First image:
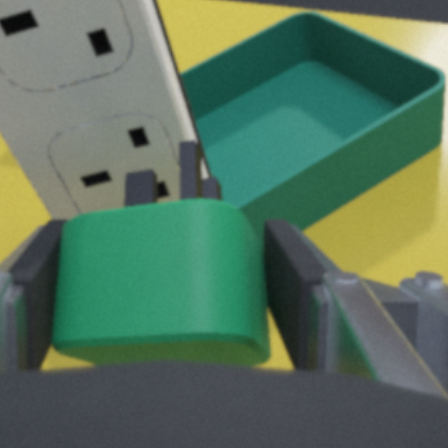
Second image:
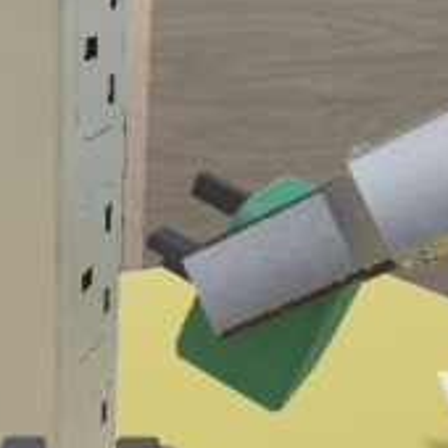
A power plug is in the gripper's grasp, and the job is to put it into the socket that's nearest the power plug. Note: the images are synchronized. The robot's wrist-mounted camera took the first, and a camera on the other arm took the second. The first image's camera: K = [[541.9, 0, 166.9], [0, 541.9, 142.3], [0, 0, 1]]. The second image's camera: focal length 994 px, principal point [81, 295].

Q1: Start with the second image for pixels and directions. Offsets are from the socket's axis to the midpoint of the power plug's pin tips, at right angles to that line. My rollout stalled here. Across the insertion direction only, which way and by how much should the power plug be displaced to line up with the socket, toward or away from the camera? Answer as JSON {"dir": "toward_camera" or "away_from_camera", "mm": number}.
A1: {"dir": "toward_camera", "mm": 13.2}
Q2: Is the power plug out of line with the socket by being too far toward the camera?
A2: No
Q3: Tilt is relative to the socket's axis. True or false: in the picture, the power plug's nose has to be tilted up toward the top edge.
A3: False
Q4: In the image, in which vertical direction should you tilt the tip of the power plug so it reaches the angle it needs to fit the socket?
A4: Down
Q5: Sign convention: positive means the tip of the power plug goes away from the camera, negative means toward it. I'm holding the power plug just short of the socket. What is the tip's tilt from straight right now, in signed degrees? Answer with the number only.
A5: 4
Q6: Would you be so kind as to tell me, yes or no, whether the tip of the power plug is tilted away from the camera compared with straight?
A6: Yes
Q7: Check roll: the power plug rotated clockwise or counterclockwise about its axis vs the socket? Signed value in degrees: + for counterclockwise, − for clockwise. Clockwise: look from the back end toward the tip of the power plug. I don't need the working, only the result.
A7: 3
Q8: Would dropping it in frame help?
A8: Yes
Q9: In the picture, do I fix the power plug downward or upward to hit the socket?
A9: Fix it downward in the picture.
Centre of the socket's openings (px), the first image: [119, 172]
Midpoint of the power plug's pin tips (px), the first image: [167, 169]
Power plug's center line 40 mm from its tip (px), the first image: [167, 322]
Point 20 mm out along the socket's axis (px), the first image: [120, 221]
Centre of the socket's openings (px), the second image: [96, 270]
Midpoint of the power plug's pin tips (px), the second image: [166, 227]
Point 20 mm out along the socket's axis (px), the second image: [176, 279]
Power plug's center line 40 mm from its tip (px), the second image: [306, 304]
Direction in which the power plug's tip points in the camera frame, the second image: [-0.82, -0.49, 0.30]
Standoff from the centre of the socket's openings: 13.3 mm
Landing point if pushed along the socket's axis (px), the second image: [115, 222]
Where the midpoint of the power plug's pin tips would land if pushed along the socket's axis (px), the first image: [164, 139]
